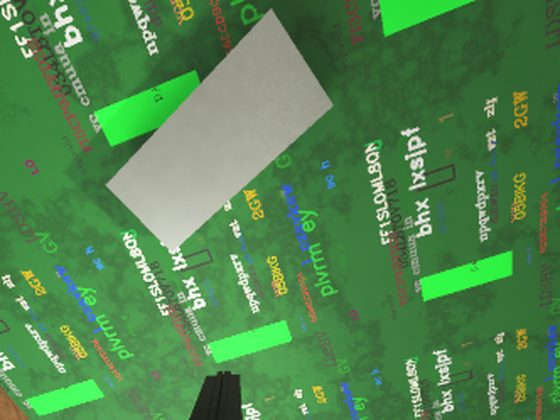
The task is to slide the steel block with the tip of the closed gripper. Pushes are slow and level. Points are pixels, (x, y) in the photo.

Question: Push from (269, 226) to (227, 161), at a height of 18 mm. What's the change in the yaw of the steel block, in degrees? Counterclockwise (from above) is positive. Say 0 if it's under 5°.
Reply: 0
